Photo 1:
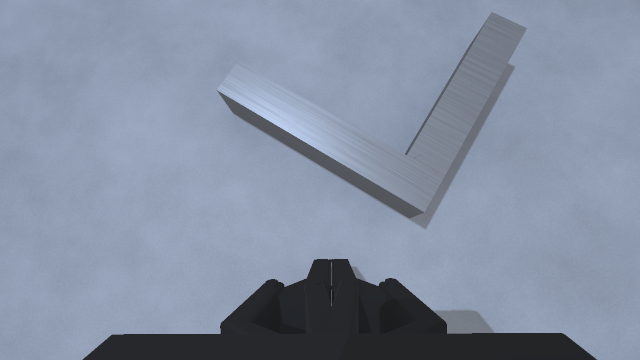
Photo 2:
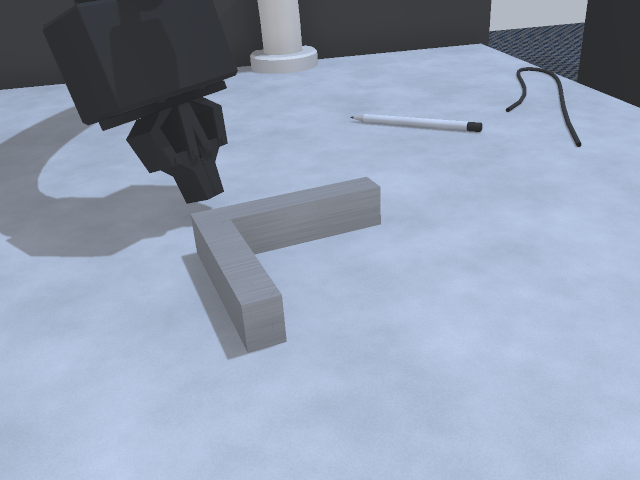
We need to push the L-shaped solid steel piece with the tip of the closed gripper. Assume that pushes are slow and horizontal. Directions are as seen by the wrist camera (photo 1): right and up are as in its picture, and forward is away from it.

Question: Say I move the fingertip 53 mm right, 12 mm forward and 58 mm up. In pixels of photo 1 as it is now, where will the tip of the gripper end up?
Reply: [436, 158]

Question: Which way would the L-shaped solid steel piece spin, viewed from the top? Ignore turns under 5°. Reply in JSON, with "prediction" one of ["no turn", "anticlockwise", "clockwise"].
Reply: {"prediction": "anticlockwise"}

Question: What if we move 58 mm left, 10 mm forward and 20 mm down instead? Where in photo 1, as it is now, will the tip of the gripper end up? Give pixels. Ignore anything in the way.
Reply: [212, 316]

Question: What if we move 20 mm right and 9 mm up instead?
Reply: [375, 263]
